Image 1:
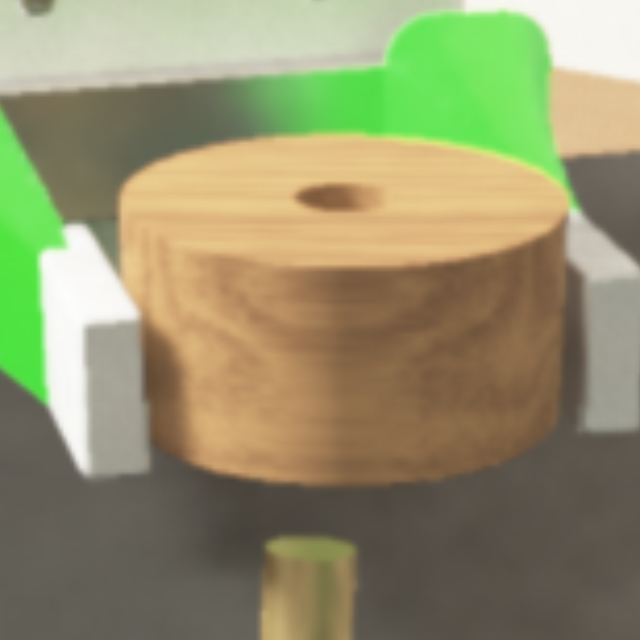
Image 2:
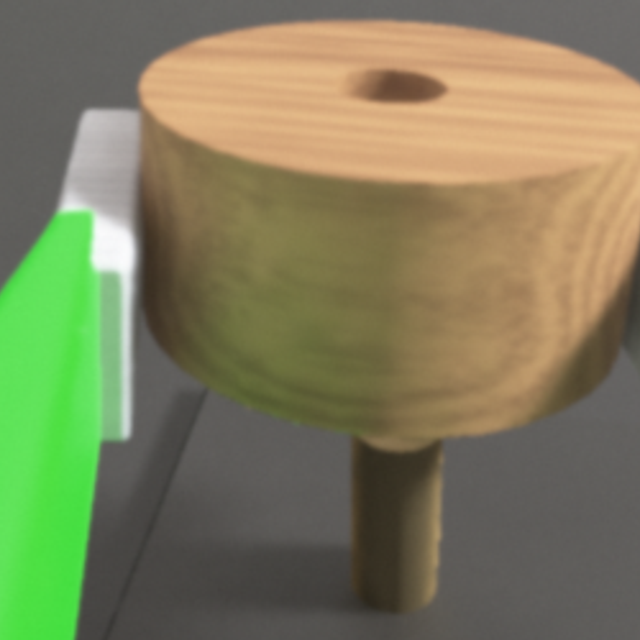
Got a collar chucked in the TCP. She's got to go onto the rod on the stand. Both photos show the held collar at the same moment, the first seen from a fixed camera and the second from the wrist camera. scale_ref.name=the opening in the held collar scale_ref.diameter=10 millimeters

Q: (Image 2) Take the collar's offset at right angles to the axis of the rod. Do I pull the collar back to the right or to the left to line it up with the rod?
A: right
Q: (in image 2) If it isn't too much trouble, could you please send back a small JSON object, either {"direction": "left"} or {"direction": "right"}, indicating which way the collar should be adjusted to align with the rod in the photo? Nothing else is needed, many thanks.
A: {"direction": "right"}
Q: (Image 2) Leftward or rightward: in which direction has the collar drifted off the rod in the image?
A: Leftward
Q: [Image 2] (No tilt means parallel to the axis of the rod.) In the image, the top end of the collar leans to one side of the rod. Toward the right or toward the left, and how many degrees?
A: Toward the right, 2.9°
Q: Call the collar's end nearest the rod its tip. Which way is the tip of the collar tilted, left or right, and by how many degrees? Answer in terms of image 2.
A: Left, 2.9 degrees
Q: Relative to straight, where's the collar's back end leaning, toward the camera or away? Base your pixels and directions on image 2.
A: It's leaning away from the camera.
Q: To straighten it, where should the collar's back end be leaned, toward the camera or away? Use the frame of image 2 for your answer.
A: It should be leaned toward the camera.
